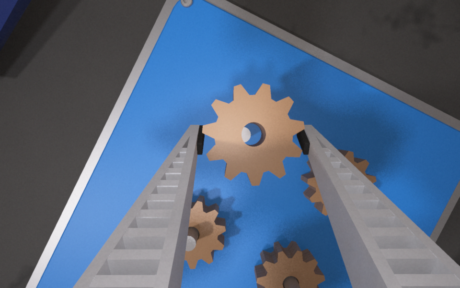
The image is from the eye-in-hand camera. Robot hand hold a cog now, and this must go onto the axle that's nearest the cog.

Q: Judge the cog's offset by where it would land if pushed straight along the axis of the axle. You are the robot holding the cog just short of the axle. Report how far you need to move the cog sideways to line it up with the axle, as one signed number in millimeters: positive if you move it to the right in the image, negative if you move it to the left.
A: -1.8 mm
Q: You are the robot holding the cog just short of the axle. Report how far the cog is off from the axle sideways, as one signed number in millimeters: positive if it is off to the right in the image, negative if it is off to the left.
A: +1.8 mm
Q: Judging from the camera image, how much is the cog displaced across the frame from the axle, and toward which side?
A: 1.8 mm toward the right
